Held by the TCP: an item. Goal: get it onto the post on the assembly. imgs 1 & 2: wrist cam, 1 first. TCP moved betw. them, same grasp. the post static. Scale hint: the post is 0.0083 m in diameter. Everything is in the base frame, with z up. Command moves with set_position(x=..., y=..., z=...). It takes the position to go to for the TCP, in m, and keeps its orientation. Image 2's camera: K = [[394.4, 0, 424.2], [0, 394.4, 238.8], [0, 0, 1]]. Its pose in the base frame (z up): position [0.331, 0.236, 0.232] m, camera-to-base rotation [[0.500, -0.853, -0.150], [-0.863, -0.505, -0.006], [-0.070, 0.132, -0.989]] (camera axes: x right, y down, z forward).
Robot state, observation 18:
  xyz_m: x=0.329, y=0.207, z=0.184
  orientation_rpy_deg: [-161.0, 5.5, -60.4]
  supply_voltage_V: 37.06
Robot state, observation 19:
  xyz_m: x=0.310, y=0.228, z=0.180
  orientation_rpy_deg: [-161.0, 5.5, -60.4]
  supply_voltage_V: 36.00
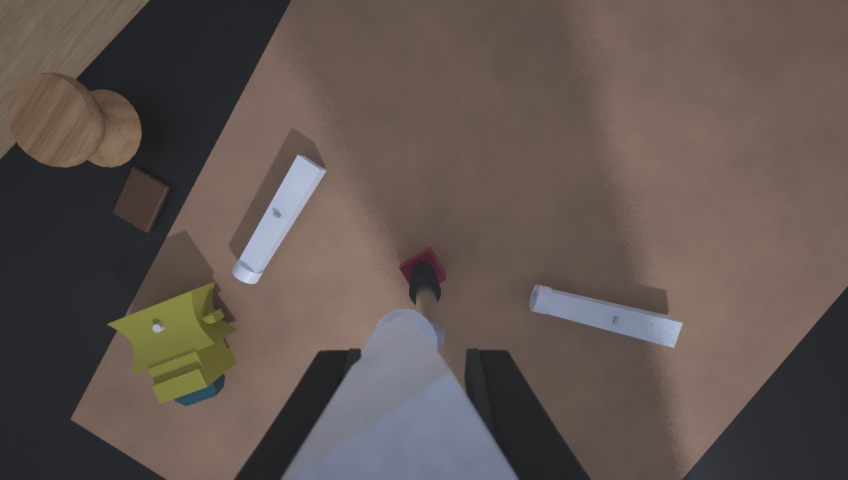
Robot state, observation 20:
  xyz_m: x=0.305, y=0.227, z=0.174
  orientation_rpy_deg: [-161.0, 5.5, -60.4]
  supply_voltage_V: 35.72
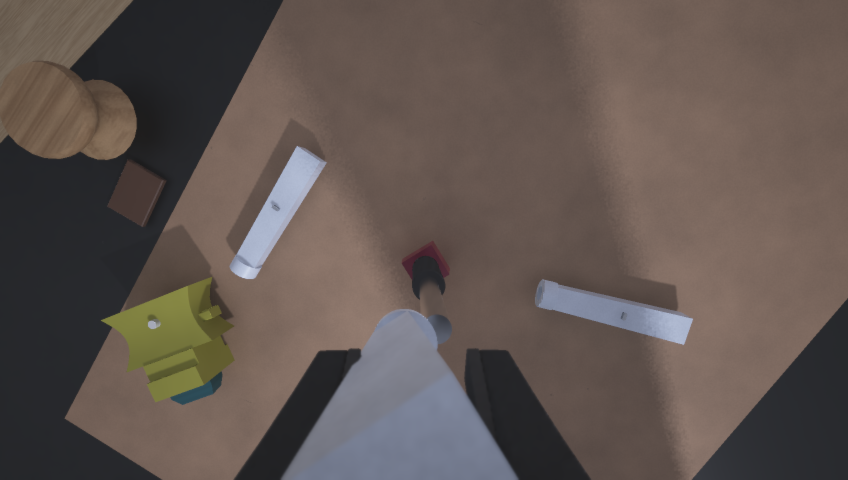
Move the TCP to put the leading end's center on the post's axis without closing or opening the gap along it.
set_position(x=0.311, y=0.220, z=0.173)
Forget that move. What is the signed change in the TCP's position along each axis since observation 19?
x=-0.005, y=-0.001, z=-0.006
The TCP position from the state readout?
x=0.305, y=0.227, z=0.174
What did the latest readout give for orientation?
[-161.0, 5.5, -60.4]
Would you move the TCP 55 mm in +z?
set_position(x=0.305, y=0.227, z=0.229)
